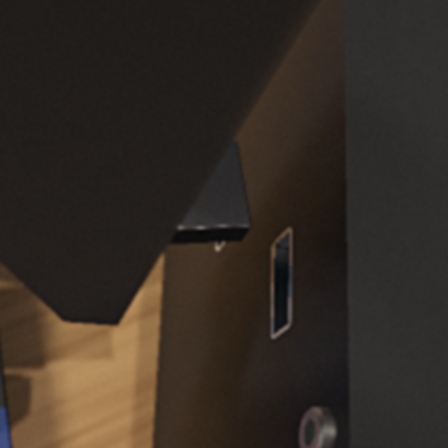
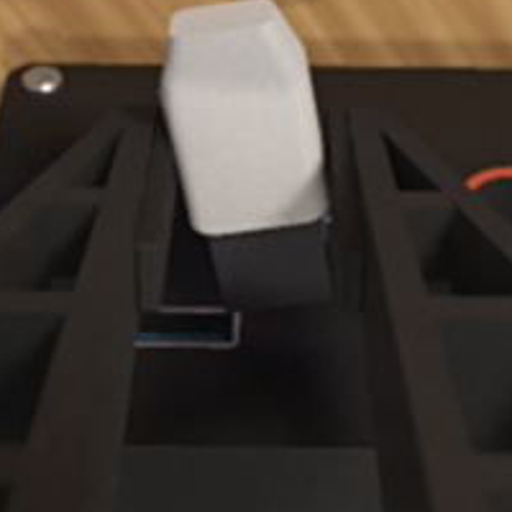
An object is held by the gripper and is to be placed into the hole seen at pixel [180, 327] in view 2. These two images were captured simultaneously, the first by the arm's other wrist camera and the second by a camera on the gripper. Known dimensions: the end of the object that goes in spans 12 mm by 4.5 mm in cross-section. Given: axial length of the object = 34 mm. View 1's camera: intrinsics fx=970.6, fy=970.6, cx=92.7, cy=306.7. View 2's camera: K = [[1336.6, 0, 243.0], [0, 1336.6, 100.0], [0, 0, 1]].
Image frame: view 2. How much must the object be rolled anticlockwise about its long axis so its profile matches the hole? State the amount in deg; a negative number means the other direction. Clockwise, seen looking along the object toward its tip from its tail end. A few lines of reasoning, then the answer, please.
Across its tip, its midline runs from (226, 302) to (334, 288)
Matched to the hole, that would run from (226, 302) to (334, 288)
So it's rolled about 0°
=> 0

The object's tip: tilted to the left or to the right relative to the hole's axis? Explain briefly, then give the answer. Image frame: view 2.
Tip at (280, 295)
30 mm back along its center line: (229, 56)
If it were straight, that would be at (286, 73)
The difference has a component of 56.6 px to the left
At about 10.35 px/mm, that's 56.6 / 10.35 = 5.5 mm
Its tail end leans asin(5.5 / 30) = 11° that way, so its tip points to the right
=> Right

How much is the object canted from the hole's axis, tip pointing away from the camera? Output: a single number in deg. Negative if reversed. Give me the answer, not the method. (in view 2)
-8

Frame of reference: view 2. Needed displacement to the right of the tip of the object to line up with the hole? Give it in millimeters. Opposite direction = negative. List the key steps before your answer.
Tip at (280, 295), hole at (180, 327)
Gap along the axis ≈ 6.0 mm
Pushed straight in, it lands at (279, 332)
Its miss has a component of 99.0 px to the right
Scale that way ≈ 8.93 px/mm
Offset = 99.0 / 8.93 = 11.1 mm
=> -11.1
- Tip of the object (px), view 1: (240, 190)
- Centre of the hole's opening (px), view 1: (281, 283)
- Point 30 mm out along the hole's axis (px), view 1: (40, 238)
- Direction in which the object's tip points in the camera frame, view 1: [0.99, -0.05, 0.15]
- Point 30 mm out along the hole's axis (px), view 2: (172, 117)
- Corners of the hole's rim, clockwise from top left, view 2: (127, 311), (235, 312), (234, 343), (124, 342)
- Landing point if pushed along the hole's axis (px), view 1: (284, 199)

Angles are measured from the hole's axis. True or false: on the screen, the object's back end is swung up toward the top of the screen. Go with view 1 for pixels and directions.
False
